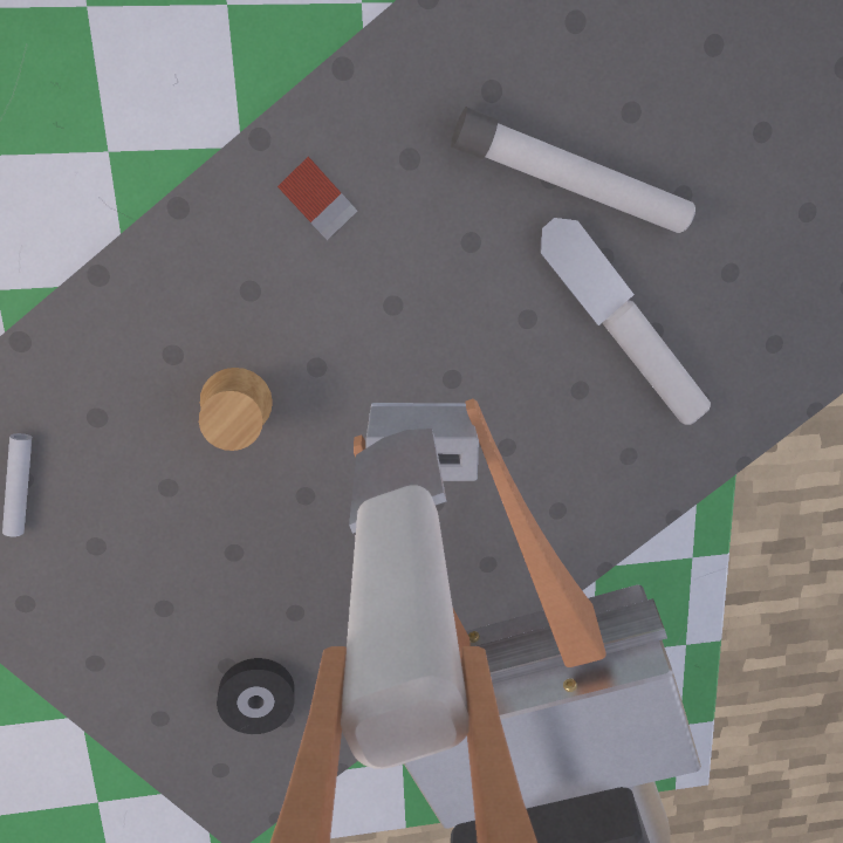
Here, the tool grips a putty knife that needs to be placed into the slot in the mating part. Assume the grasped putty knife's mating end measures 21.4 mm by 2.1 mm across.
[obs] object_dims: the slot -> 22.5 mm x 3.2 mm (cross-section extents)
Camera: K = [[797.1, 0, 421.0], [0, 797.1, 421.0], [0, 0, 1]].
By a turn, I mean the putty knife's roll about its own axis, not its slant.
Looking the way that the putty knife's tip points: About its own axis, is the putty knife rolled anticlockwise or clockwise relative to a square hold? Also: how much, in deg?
anticlockwise, 20°
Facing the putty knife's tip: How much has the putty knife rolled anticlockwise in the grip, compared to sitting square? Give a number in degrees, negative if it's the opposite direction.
-20
